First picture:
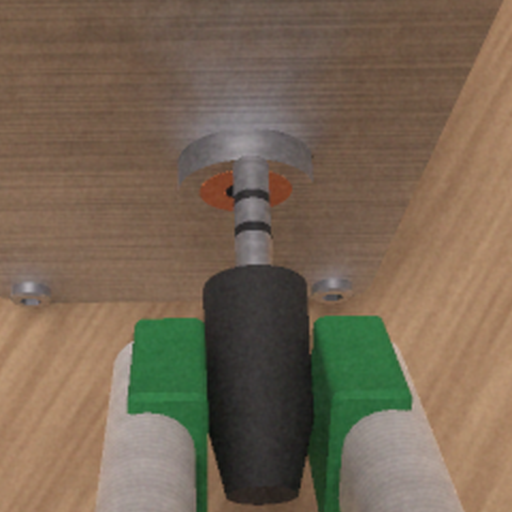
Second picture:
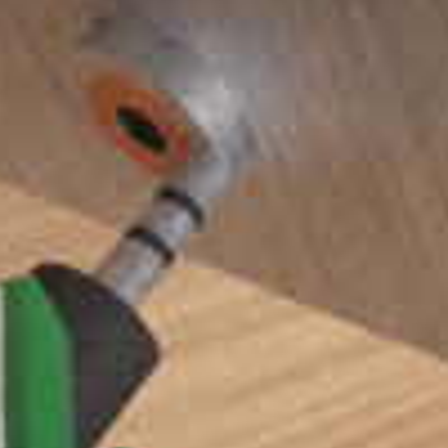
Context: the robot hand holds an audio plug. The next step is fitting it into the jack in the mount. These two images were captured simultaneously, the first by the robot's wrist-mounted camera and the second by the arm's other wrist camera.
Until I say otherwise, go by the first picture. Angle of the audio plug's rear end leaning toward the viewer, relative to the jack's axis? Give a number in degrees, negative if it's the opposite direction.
6
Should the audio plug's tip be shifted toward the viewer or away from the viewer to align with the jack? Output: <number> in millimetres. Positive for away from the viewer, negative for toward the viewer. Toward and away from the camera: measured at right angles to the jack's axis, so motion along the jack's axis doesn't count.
7
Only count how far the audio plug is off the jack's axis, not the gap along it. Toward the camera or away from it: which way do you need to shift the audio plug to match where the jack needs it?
Away
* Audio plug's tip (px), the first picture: [250, 161]
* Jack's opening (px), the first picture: [245, 191]
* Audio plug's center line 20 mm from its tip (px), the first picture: [256, 347]
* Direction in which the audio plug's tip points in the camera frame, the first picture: [-0.01, -0.94, 0.35]
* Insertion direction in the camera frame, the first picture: [-0.01, -0.97, 0.25]
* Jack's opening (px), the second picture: [141, 129]
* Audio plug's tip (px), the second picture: [217, 160]
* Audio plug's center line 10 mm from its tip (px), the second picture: [130, 271]
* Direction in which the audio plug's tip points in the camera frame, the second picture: [0.57, -0.71, 0.40]
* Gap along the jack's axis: 0 mm
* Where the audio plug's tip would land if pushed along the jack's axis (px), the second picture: [219, 157]
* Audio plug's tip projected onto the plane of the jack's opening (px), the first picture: [250, 158]
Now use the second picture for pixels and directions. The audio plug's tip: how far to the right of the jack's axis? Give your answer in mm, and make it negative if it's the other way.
5
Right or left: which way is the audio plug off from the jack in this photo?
It's off to the right.
